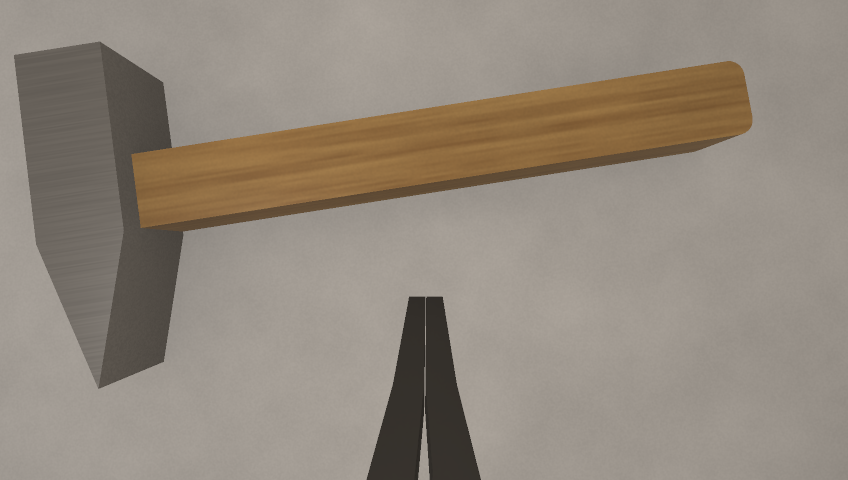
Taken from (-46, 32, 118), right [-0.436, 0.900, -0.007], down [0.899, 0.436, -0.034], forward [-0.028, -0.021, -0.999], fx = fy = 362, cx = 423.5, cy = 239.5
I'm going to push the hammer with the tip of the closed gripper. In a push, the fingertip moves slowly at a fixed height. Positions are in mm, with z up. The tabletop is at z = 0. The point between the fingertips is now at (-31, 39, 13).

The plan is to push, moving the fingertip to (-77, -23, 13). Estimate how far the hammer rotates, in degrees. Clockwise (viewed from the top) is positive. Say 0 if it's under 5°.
-35

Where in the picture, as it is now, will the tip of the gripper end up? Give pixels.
(304, 76)
